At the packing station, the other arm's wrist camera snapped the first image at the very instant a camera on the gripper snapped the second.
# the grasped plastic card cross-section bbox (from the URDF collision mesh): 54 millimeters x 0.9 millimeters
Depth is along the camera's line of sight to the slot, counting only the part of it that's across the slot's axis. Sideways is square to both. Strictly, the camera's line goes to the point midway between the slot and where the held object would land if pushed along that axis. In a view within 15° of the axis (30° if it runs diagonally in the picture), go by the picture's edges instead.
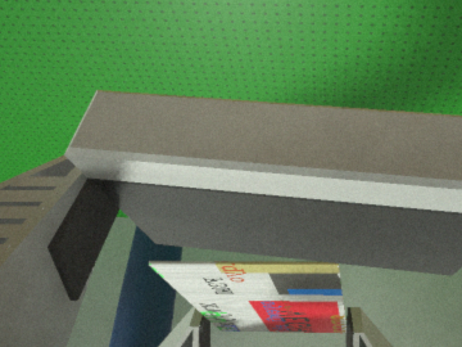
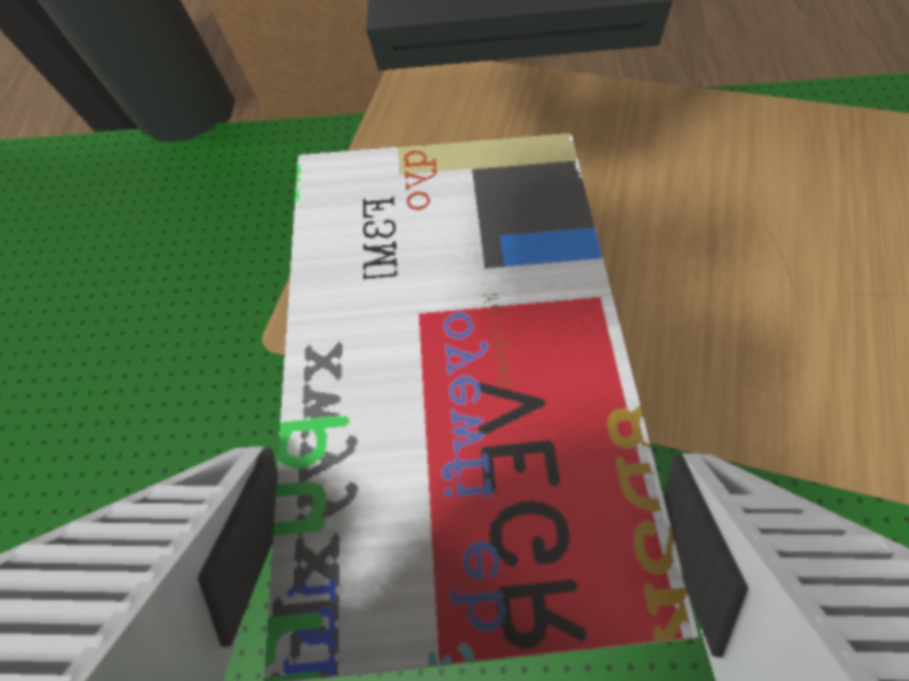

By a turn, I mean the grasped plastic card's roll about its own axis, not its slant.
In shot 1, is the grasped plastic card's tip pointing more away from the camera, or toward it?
toward
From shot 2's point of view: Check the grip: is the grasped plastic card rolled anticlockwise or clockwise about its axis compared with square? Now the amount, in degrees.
0 degrees
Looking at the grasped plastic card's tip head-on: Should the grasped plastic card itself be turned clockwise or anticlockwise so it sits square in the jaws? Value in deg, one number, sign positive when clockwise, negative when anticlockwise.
0
